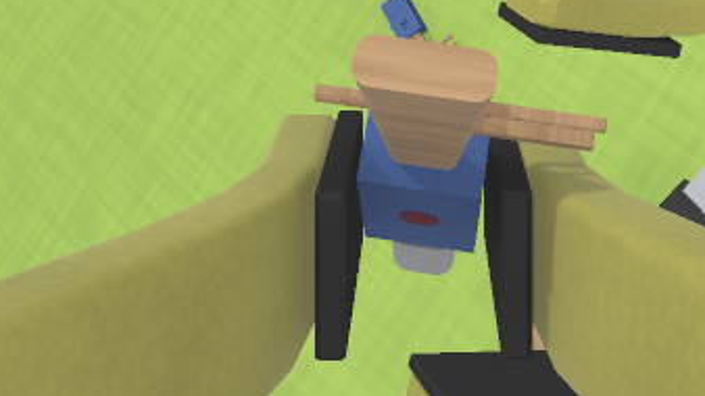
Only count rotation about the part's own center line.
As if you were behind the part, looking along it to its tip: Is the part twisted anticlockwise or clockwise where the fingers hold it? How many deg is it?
8 degrees clockwise

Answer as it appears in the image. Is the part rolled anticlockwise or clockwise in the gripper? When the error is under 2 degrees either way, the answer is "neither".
Clockwise

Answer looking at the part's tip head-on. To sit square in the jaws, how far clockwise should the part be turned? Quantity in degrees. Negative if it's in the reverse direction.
8

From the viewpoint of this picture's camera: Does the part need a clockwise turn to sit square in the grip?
No
